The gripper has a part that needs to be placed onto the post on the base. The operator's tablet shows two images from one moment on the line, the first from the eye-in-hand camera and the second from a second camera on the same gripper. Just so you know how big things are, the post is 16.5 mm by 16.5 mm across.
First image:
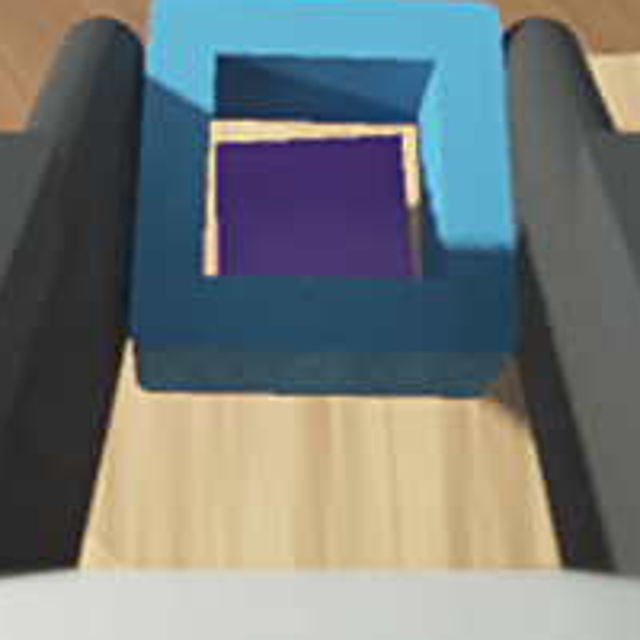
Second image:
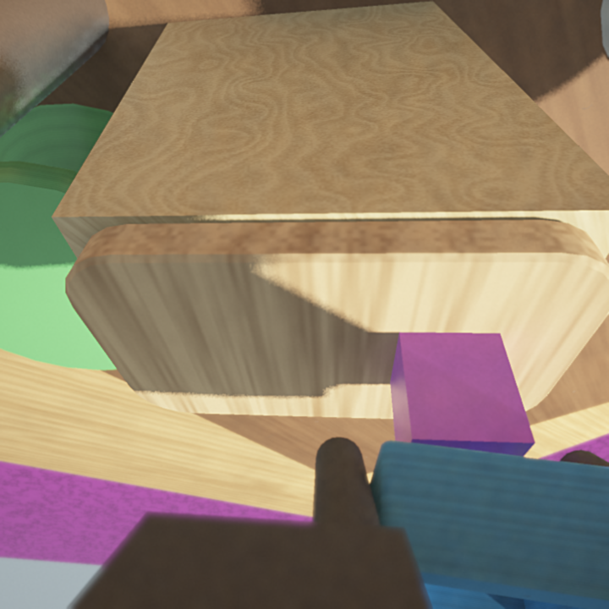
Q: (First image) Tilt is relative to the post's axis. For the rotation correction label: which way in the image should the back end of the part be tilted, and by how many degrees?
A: Left, 4°
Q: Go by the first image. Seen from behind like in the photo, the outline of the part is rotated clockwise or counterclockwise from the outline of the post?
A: clockwise
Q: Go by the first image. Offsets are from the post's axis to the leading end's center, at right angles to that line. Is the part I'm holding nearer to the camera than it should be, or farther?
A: It's nearer than it should be.
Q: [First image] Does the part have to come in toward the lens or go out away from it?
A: out
